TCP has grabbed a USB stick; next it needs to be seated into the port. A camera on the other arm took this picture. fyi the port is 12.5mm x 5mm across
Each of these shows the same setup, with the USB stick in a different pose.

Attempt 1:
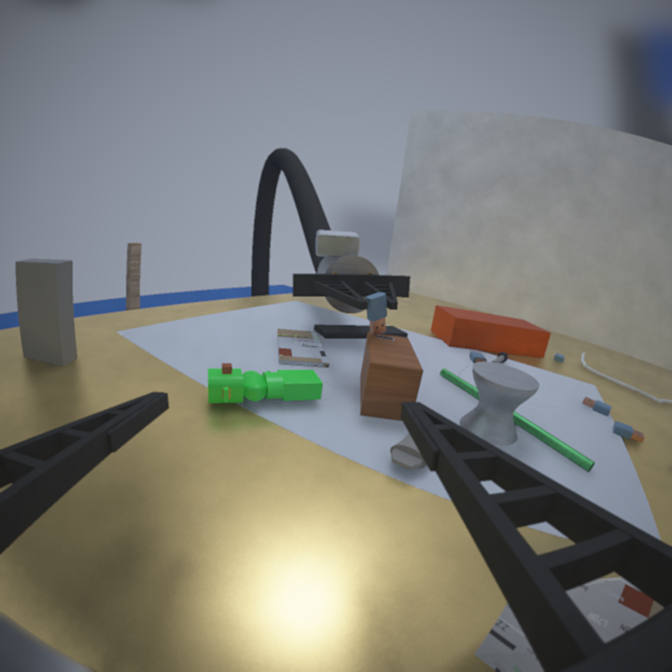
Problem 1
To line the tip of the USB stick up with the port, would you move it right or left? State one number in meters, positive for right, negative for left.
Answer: 0.0054
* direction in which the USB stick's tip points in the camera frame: [0.10, 0.89, 0.45]

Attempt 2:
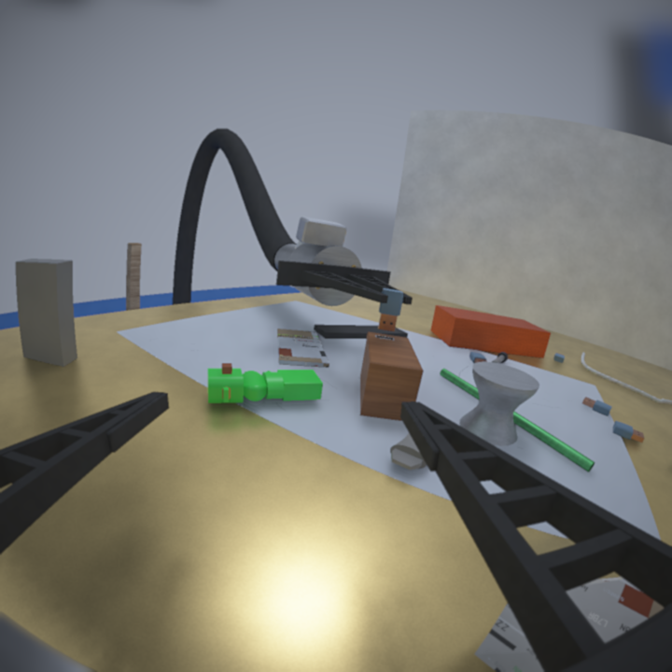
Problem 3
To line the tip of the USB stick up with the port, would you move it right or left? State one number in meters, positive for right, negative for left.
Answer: 0.0000
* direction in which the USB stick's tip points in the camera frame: [-0.14, 0.95, 0.29]

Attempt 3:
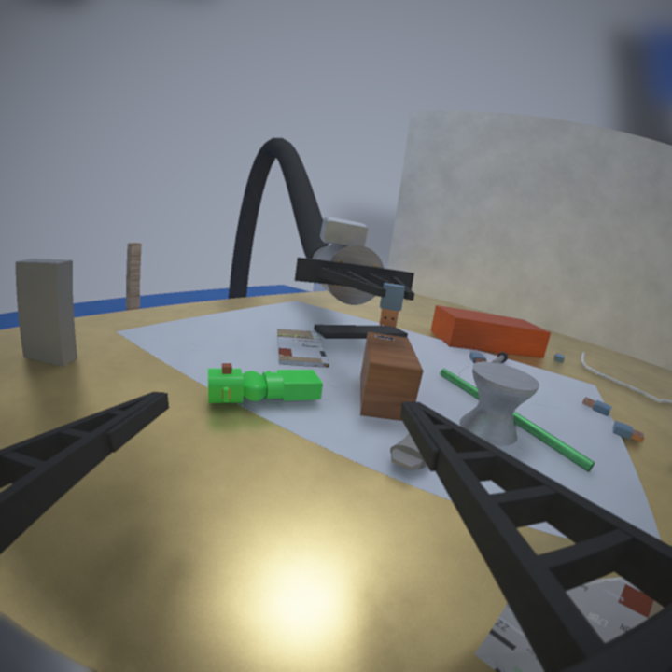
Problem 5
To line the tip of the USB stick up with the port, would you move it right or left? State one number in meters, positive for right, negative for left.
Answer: -0.0004
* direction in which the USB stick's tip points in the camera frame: [-0.13, 0.95, 0.29]

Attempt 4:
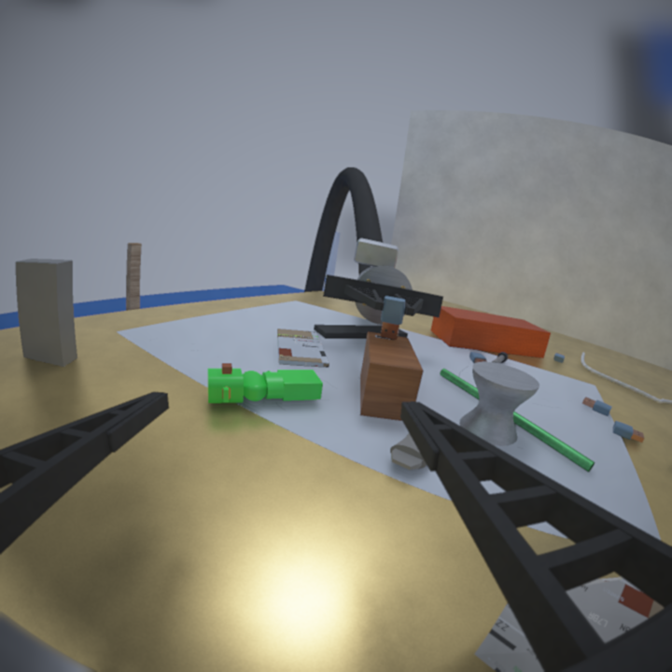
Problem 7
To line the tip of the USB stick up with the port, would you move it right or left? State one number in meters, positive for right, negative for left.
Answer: -0.0030
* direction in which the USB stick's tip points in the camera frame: [-0.10, 0.92, 0.38]

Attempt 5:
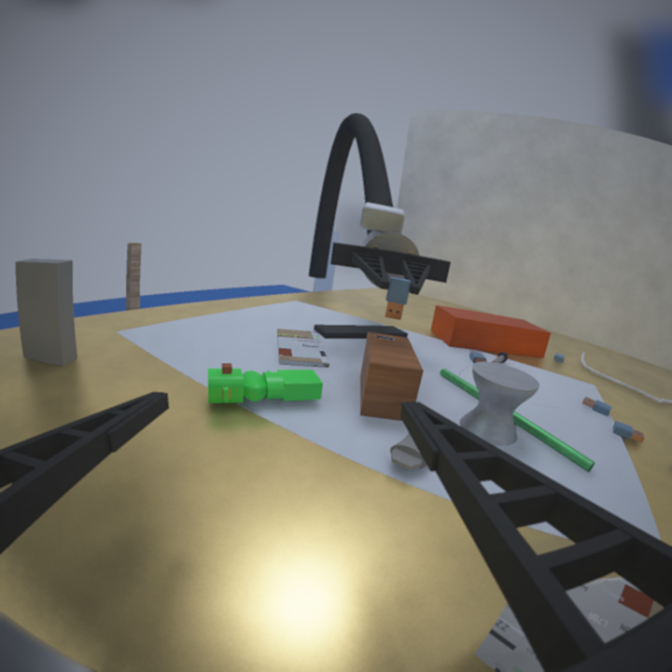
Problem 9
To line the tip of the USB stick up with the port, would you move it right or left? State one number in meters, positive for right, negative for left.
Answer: -0.0032
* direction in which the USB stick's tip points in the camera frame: [-0.16, 0.93, 0.32]

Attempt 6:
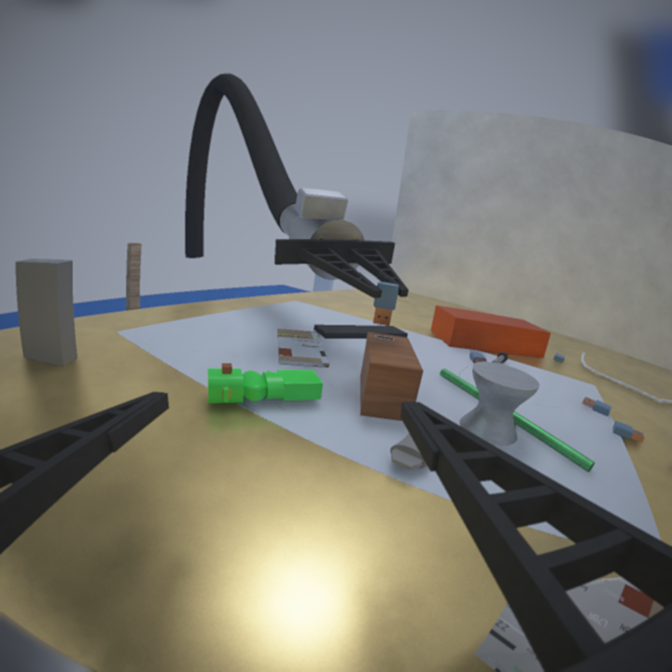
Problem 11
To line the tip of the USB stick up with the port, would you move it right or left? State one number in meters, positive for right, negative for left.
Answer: 0.0043
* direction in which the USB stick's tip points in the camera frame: [-0.14, 0.93, 0.33]
